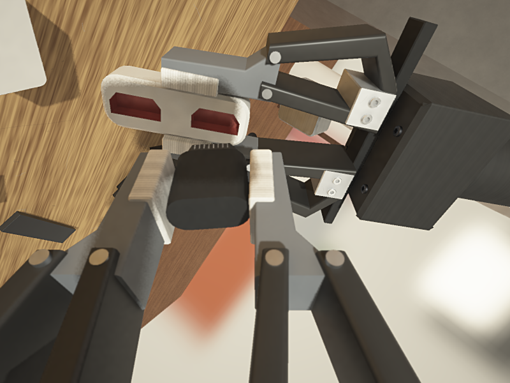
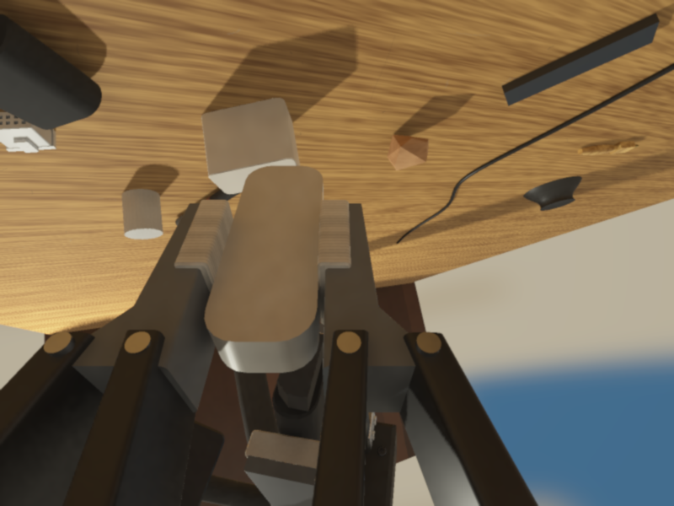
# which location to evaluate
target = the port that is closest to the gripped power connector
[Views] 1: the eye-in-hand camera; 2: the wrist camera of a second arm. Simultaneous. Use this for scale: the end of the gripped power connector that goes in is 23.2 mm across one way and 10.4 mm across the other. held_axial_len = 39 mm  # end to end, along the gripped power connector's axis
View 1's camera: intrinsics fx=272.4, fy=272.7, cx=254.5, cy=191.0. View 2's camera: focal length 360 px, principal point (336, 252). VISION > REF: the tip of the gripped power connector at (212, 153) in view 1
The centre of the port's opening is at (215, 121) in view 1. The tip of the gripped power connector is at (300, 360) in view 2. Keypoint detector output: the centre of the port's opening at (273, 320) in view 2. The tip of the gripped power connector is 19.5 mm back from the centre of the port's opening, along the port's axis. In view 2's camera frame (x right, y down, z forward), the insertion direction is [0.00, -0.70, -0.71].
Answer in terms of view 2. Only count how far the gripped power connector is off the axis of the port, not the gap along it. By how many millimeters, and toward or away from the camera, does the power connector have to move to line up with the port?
3 mm away from the camera.

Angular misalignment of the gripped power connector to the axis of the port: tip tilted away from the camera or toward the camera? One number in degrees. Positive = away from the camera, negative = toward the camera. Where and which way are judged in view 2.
5.1

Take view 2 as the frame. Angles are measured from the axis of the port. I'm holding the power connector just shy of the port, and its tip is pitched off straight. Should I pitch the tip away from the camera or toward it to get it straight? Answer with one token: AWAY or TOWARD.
TOWARD

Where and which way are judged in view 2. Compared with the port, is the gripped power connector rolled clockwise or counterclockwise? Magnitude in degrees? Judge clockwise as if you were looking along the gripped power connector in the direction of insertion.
Counterclockwise, 11.4°

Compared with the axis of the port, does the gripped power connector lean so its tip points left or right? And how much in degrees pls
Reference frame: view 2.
Right, 2.1°

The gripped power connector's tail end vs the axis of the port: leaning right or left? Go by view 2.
Left

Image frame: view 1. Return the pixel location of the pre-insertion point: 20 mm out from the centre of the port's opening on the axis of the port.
(210, 141)

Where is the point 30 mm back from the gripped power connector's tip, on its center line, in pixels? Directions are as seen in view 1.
(210, 197)

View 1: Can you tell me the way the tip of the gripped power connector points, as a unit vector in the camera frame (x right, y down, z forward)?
[-0.09, -0.63, 0.77]

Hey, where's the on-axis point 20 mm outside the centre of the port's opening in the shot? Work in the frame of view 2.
(281, 356)

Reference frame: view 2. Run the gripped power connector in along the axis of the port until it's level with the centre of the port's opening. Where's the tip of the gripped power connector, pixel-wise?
(295, 326)

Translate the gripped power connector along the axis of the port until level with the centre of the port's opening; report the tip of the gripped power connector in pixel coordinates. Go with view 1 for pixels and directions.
(217, 133)
